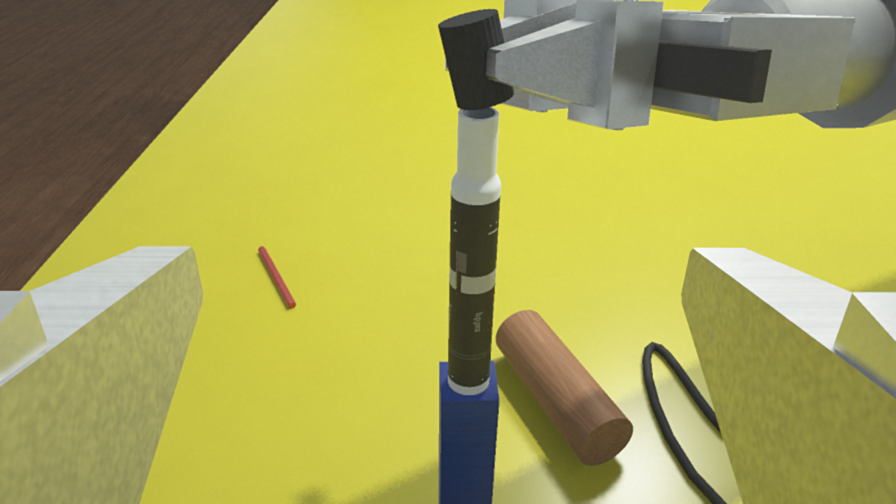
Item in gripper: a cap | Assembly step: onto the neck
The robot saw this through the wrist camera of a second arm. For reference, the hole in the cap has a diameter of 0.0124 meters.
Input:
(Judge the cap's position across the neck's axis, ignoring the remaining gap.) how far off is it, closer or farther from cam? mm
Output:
farther, 1.2 mm
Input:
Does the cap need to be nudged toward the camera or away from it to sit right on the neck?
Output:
Toward it
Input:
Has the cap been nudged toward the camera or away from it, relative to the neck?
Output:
Away from it
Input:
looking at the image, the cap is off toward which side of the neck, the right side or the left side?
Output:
the right side
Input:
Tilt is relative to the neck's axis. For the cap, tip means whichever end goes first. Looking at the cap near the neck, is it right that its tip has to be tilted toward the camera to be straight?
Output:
No
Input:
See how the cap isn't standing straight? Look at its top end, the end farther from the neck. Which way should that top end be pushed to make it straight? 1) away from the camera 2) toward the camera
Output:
2
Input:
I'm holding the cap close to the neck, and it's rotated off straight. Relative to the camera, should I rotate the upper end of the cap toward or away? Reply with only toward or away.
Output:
toward
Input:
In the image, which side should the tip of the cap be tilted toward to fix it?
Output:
Left
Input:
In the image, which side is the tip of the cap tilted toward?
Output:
Right
